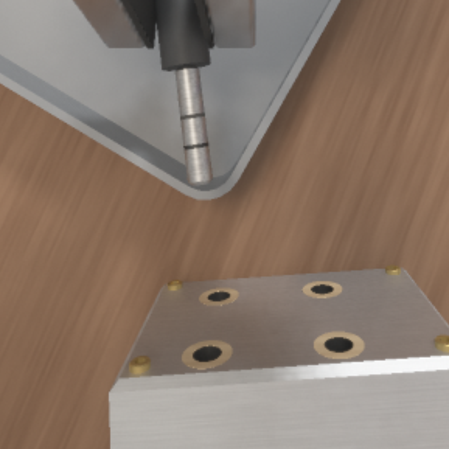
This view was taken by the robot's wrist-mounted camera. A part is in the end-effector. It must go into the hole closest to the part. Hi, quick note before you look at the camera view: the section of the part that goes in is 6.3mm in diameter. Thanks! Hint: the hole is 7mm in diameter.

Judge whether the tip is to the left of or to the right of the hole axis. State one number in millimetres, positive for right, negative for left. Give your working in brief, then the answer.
Tip at (200, 184), hole at (207, 353)
Gap along the axis ≈ 38.8 mm
Pushed straight in, it lands at (209, 346)
Its miss has a component of 2.5 px right
Scale that way ≈ 4.22 px/mm
Offset = 2.5 / 4.22 = 0.6 mm
=> 0.6
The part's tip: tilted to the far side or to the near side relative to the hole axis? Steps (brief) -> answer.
If it were straight, the part would be seen about 80° from end-on
It's seen about 84° from end-on
Its back end leans 84 - 80 = 4° to the far side, so its tip points to the near side
=> near side
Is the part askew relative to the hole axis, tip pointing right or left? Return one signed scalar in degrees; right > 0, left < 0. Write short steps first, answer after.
Tip at (200, 184)
30 mm back along its center line: (186, 66)
If it were straight, that would be at (194, 65)
The difference has a component of 8.3 px left
At about 3.88 px/mm, that's 8.3 / 3.88 = 2.1 mm
Its back end leans asin(2.1 / 30) = 4° that way, so its tip points right
=> 4
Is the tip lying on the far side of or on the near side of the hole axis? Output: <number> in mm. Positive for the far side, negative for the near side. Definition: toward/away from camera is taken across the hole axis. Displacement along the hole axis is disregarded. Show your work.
Tip at (200, 184), hole at (207, 353)
Gap along the axis ≈ 38.8 mm
Pushed straight in, it lands at (209, 346)
Its miss has a component of 6.8 px to the far side
Scale that way ≈ 2.21 px/mm
Offset = 6.8 / 2.21 = 3.1 mm
=> 3.1
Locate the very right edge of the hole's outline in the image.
(221, 351)
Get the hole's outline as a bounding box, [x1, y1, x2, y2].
[192, 345, 221, 362]
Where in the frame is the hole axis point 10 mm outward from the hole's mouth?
(204, 309)
